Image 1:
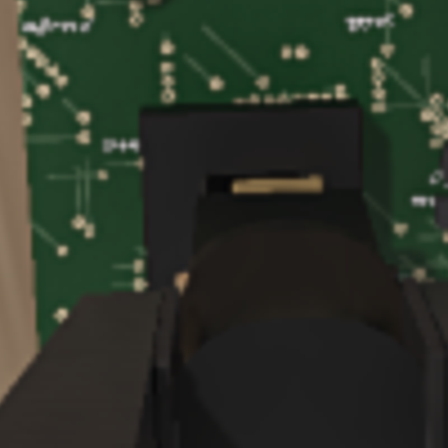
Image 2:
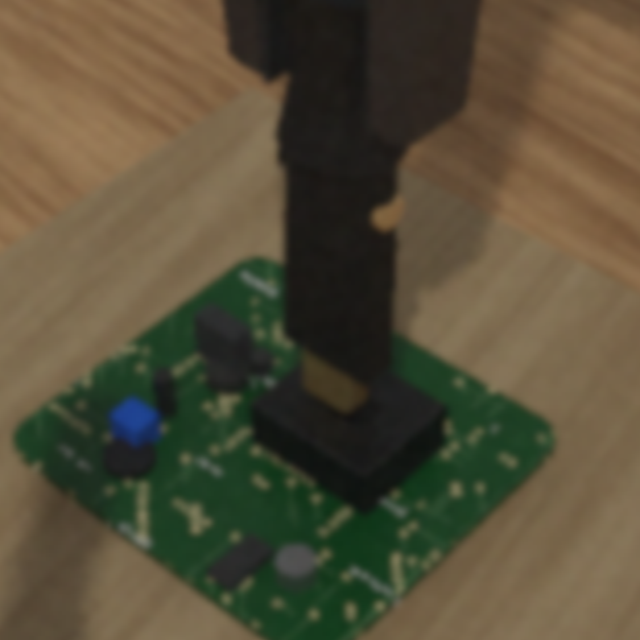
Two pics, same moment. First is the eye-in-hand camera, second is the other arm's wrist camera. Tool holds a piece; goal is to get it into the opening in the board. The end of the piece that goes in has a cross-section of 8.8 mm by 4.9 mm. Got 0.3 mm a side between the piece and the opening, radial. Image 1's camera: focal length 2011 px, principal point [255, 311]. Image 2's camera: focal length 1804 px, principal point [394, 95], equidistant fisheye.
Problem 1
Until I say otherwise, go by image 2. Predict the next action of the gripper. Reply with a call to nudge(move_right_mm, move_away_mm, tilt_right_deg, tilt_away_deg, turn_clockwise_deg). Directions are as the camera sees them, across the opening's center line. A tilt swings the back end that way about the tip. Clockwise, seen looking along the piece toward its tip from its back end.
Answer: nudge(1.8, -1.7, -2, -2, 0)
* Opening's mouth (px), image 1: [253, 202]
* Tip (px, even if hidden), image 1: [278, 202]
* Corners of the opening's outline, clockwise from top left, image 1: [204, 176], [299, 173], [301, 228], [206, 232]
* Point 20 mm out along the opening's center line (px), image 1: [255, 237]
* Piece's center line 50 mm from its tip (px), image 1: [292, 342]
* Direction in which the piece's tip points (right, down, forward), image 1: [-0.01, -0.26, 0.96]
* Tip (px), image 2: [335, 392]
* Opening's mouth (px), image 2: [348, 402]
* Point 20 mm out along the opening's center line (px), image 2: [345, 301]
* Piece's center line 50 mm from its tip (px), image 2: [342, 109]
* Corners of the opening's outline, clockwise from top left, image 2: [310, 397], [336, 376], [385, 407], [360, 428]
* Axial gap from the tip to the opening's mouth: 0.3 mm
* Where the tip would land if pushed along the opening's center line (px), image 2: [335, 394]
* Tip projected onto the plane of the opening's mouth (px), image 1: [278, 202]

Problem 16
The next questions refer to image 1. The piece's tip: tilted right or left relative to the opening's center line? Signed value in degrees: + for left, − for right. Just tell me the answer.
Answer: 0

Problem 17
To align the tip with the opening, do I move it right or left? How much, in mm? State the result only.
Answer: Left, 2.5 mm

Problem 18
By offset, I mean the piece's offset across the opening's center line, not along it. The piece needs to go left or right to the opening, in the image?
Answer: Left
